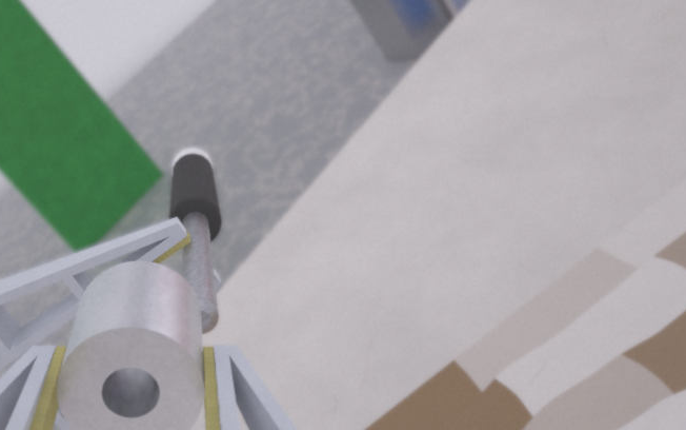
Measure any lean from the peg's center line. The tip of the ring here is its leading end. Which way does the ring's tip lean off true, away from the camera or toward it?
Toward
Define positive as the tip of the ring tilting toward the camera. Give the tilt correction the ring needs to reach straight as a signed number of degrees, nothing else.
-5
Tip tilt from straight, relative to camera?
5° toward the camera.
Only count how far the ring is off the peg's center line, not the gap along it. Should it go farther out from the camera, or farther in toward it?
Farther out from the camera, 0.8 mm.
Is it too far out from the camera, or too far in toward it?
Too far in toward the camera, 0.8 mm.
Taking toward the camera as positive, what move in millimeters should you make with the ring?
-0.8 mm
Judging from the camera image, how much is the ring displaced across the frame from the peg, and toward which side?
10.3 mm toward the left
